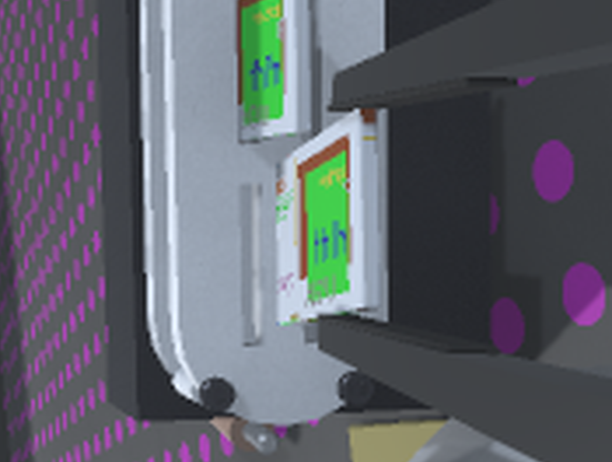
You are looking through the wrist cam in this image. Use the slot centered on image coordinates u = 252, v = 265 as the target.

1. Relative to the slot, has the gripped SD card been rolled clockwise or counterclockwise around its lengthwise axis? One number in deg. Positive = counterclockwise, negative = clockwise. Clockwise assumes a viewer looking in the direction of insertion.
-4
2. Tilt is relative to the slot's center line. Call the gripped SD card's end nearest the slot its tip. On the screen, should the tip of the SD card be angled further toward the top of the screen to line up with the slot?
Yes
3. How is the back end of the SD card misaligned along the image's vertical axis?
Tilted up
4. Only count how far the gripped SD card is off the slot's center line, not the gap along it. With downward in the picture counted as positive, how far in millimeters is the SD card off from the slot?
-4 mm
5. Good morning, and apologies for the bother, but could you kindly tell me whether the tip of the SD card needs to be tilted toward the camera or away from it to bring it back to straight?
Toward
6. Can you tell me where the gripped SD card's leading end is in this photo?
(284, 244)
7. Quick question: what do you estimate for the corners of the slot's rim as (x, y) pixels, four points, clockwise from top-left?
(239, 184), (261, 183), (264, 345), (242, 346)
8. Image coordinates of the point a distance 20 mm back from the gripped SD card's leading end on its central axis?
(333, 222)
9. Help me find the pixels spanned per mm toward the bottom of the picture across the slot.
6.4
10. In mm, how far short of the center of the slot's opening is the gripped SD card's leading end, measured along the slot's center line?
9 mm
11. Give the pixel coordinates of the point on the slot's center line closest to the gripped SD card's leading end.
(276, 269)
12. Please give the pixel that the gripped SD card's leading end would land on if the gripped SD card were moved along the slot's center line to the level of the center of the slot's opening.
(259, 242)
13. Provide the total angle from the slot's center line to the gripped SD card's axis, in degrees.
12
